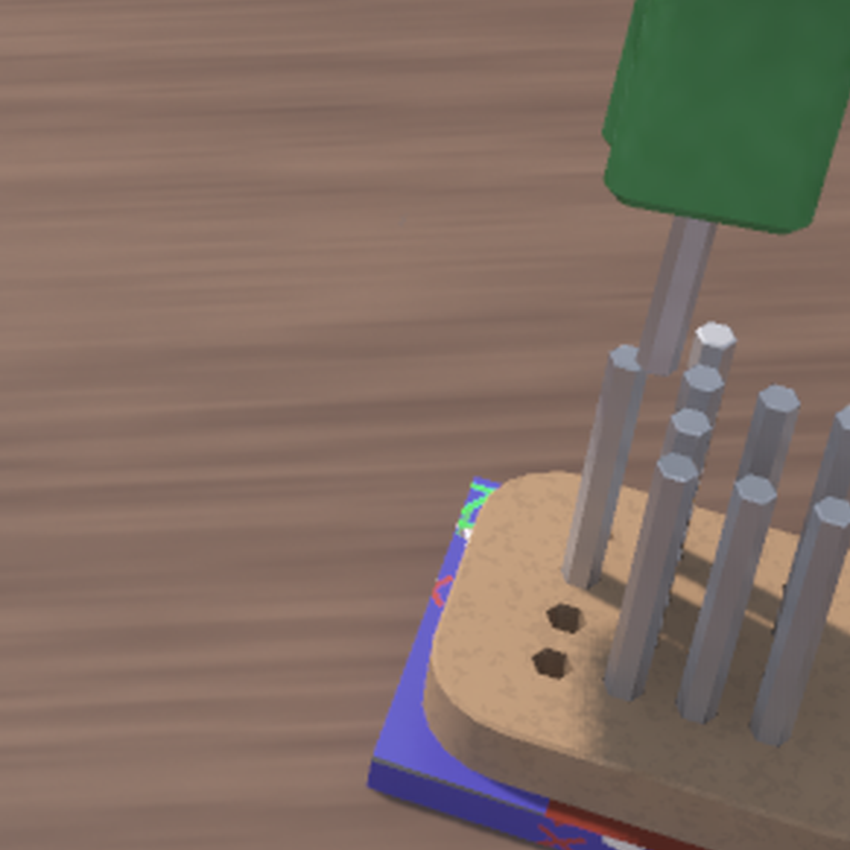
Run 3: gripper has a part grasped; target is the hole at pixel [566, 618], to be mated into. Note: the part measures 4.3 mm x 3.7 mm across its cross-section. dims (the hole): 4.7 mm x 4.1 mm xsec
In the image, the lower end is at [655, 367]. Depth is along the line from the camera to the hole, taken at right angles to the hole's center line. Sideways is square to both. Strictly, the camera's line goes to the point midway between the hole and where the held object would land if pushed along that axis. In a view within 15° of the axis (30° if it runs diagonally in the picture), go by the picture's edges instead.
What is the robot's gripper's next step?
Tilt the part's rear end 12 degrees to the near side, pivoting on its lower end. Roll it 11 degrees clockwise, as seen from its rear end. Move the part 3.1 mm left. Then slide it straight in.
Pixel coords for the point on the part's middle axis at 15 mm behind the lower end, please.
[690, 241]
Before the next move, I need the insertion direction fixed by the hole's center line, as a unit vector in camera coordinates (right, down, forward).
[0.01, 0.78, 0.62]
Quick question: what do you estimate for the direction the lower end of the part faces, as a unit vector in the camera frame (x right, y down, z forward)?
[-0.09, 0.88, 0.47]
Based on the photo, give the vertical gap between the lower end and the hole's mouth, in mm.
39.6 mm
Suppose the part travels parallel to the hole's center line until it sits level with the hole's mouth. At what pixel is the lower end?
[594, 625]
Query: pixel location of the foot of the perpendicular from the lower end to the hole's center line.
[624, 359]
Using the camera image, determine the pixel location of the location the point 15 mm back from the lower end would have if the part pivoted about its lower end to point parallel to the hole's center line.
[681, 257]
